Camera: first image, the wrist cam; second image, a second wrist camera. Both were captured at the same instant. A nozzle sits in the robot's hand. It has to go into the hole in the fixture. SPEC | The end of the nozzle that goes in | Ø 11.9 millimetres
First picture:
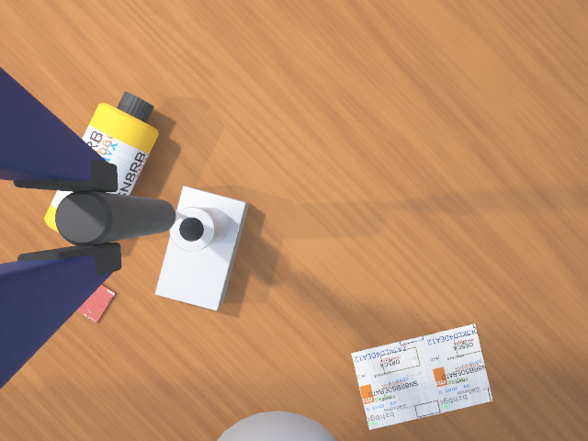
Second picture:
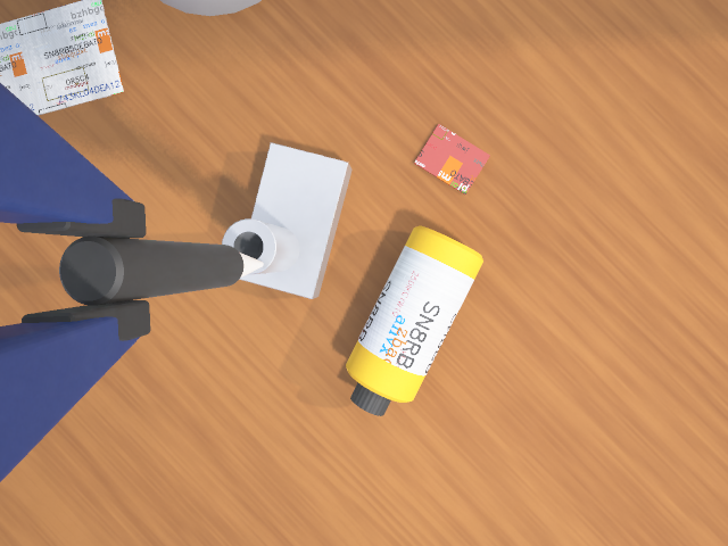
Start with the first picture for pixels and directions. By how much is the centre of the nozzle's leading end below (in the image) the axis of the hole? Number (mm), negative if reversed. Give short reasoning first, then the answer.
Tip at (179, 215), hole at (191, 229)
Gap along the axis ≈ 2.0 mm
Pushed straight in, it lands at (180, 215)
Its miss has a component of 14.0 px up in the image
Scale that way ≈ 1.99 px/mm
Offset = 14.0 / 1.99 = 7.0 mm
So: -7.0
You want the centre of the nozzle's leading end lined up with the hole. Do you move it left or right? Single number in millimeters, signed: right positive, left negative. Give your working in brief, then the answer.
Tip at (179, 215), hole at (191, 229)
Gap along the axis ≈ 2.0 mm
Pushed straight in, it lands at (180, 215)
Its miss has a component of 10.8 px left
Scale that way ≈ 1.99 px/mm
Offset = 10.8 / 1.99 = 5.4 mm
So: 5.4
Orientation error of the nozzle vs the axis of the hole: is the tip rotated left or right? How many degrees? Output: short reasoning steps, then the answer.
Tip at (179, 215)
50 mm back along its center line: (150, 216)
If it were straight, that would be at (143, 216)
The difference has a component of 7.0 px right
At about 2.65 px/mm, that's 7.0 / 2.65 = 2.6 mm
Its tail end leans asin(2.6 / 50) = 3° that way, so its tip points left
So: 3° left
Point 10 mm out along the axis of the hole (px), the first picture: (186, 230)
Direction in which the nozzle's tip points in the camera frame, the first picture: [-0.05, -0.02, 1.00]
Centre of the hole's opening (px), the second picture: (248, 246)
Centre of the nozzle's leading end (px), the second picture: (260, 264)
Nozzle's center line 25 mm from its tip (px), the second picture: (238, 265)
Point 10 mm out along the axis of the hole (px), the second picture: (241, 246)
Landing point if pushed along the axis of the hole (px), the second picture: (261, 264)
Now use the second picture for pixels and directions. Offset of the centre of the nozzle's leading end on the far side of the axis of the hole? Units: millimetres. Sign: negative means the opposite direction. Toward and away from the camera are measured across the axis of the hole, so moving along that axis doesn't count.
-5.6
